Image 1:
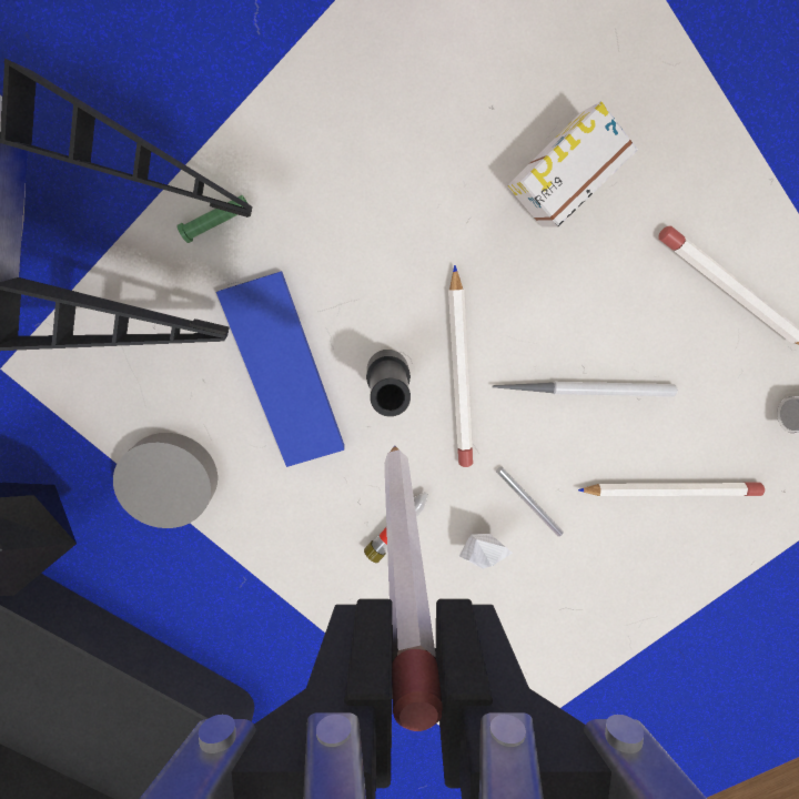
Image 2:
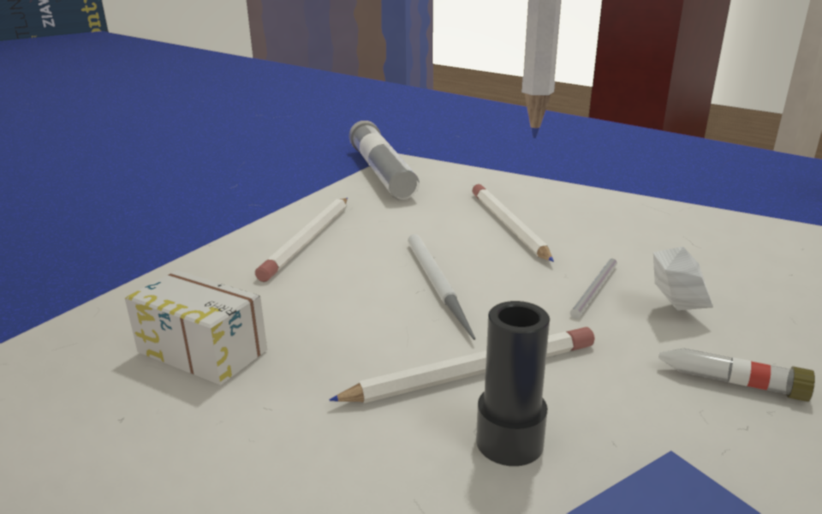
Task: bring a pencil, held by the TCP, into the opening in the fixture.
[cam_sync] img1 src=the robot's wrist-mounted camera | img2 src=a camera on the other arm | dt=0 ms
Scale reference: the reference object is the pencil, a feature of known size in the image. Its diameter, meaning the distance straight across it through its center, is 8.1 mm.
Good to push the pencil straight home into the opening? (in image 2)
Yes. It's lined up and straight, so push it straight in.
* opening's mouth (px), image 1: (390, 397)
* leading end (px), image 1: (394, 446)
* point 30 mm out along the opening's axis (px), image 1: (392, 421)
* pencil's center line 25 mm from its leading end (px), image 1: (397, 478)
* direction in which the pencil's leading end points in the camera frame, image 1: [-0.04, -0.31, 0.95]
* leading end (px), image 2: (534, 137)
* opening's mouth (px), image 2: (518, 315)
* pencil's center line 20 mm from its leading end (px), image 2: (540, 58)
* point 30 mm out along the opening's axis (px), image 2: (525, 222)
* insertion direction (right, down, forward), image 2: [0.01, 0.90, 0.44]
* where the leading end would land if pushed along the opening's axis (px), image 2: (521, 315)
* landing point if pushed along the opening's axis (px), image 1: (390, 399)
